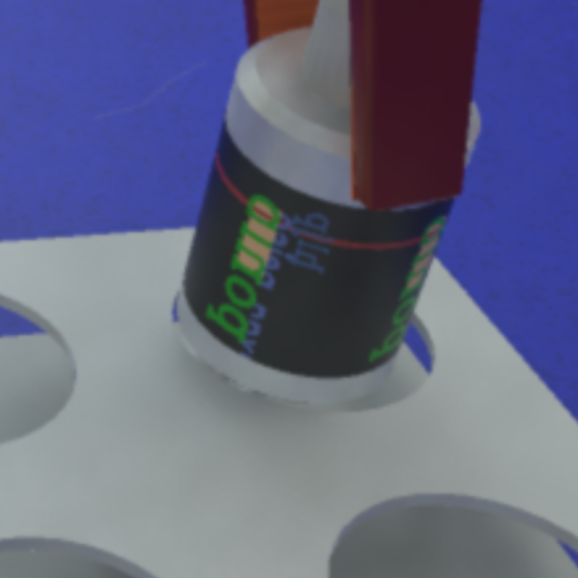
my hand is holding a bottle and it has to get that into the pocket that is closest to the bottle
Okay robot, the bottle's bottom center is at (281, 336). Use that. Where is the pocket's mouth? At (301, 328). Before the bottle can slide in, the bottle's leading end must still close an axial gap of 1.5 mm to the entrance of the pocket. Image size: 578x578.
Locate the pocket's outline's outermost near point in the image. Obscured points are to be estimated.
(286, 405)

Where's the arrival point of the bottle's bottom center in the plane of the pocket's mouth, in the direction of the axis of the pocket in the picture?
(280, 344)

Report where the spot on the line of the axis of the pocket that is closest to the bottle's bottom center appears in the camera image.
(303, 320)

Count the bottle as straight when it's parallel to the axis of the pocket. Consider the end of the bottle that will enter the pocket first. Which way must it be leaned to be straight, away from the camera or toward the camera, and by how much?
Toward the camera, 3°

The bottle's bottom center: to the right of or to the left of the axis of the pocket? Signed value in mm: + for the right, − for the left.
-2.6

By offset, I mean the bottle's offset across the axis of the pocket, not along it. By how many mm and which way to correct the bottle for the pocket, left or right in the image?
2.6 mm right

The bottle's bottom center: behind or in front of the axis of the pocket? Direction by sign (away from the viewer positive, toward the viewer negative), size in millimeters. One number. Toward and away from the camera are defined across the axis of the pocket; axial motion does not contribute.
-5.3

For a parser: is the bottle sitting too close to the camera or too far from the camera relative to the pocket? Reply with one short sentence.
It is too close to the camera.

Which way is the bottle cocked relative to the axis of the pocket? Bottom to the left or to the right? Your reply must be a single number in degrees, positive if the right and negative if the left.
-4

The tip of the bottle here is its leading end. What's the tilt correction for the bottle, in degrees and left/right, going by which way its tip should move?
4° right
